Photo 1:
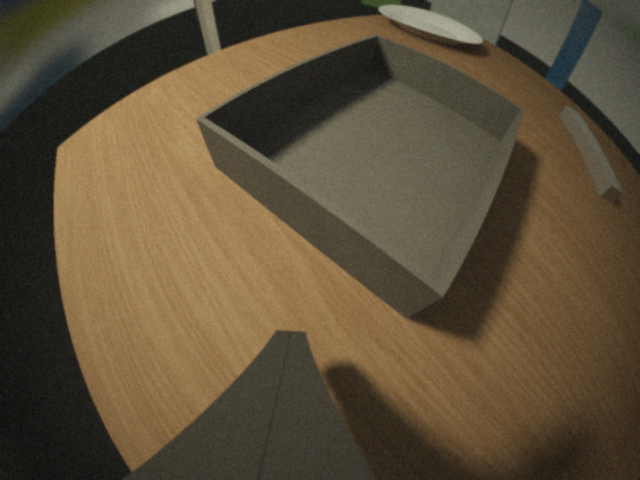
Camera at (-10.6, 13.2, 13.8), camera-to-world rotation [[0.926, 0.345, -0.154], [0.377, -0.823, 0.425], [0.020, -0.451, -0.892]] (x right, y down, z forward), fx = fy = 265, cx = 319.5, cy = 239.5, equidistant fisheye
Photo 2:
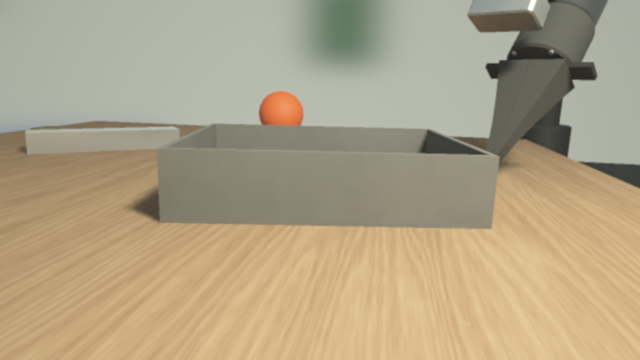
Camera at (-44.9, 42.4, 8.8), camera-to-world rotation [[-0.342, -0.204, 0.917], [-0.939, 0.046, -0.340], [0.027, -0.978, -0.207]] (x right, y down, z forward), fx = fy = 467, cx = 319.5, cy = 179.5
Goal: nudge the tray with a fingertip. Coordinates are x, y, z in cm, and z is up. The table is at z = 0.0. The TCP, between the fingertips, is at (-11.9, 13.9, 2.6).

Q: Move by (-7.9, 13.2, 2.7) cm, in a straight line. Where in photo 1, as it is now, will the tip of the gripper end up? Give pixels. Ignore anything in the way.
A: (266, 77)

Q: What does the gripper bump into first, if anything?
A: The tray

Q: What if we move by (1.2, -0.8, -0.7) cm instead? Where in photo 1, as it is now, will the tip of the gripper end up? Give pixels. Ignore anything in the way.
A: (310, 367)

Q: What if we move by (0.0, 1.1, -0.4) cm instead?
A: (301, 318)

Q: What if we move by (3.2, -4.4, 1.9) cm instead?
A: (322, 475)

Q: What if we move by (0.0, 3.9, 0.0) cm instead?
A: (325, 261)

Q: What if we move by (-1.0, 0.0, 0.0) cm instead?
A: (269, 329)

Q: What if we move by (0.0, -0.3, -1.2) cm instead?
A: (290, 347)
